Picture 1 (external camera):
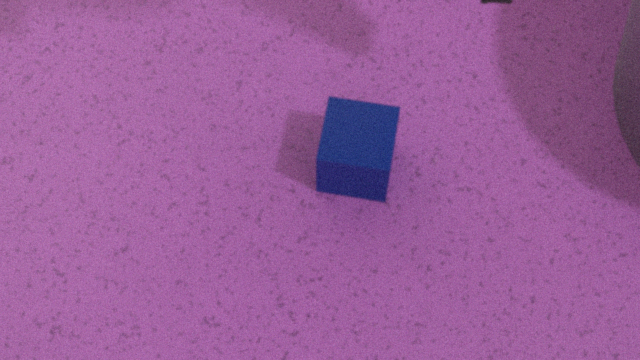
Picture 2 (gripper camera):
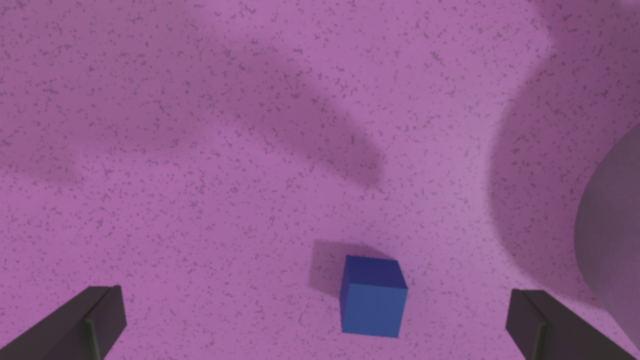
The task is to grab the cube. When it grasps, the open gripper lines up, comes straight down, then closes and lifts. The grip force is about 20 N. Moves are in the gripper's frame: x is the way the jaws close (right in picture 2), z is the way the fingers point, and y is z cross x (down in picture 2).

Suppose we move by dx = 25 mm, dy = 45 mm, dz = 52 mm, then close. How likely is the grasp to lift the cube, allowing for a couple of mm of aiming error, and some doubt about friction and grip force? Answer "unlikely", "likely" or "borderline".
unlikely

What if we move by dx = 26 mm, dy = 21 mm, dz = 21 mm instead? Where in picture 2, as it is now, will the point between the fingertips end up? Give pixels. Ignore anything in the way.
(393, 323)

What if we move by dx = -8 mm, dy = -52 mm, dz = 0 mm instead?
(282, 114)

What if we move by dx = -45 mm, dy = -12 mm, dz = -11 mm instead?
(128, 289)

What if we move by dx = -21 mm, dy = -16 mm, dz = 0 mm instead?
(236, 252)

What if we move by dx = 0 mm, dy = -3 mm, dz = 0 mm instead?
(316, 296)
